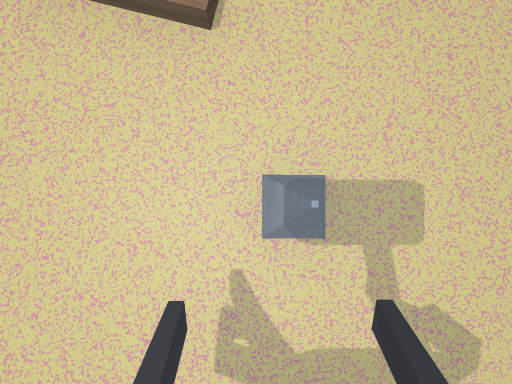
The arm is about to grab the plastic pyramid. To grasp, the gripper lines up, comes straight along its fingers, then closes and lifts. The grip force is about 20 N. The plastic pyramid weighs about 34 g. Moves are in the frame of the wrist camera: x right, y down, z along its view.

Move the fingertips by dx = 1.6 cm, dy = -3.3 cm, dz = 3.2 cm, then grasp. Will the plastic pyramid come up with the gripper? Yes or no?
Yes

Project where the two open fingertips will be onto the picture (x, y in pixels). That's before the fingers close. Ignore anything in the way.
[234, 222] and [383, 221]
